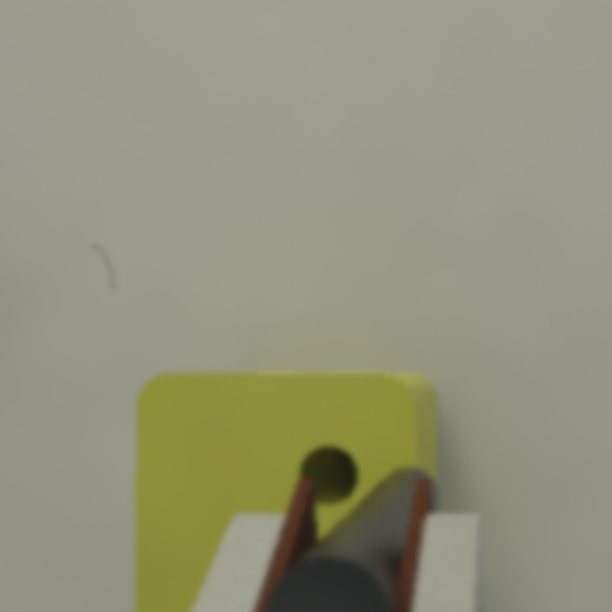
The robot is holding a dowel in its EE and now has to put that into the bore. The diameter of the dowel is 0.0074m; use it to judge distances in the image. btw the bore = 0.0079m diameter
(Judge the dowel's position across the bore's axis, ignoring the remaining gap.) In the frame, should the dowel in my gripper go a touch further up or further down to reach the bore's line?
up

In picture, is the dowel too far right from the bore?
Yes

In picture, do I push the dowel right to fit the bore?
No

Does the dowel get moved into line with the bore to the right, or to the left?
left
